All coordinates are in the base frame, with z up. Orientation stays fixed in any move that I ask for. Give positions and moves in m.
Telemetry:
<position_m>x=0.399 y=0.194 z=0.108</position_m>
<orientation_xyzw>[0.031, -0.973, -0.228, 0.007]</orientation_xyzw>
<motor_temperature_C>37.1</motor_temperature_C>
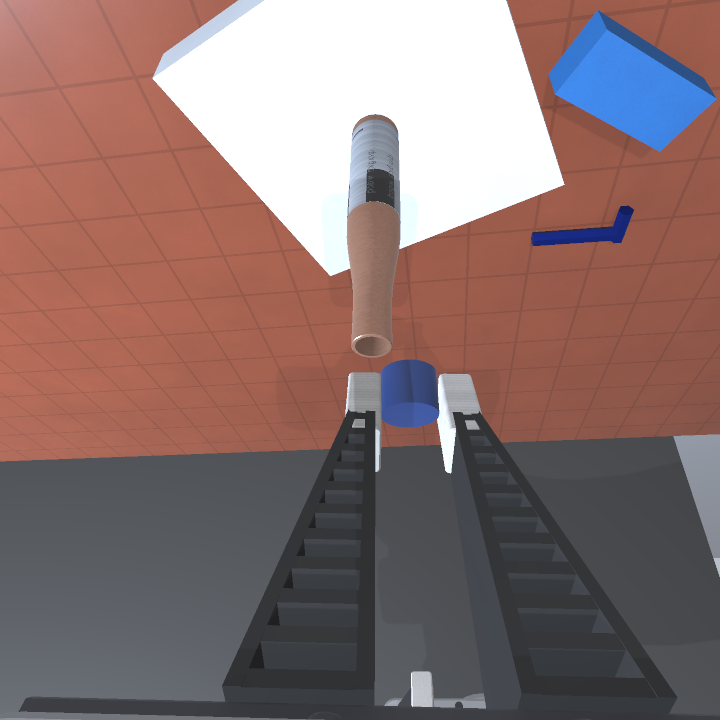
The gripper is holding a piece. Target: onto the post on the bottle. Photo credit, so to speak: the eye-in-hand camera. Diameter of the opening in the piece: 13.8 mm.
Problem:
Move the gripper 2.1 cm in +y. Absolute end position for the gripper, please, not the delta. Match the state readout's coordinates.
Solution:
x=0.399 y=0.215 z=0.108
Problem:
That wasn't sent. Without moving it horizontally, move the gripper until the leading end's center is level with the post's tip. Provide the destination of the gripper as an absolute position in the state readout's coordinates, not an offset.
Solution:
x=0.399 y=0.194 z=0.100
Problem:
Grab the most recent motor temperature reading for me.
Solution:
37.1 C
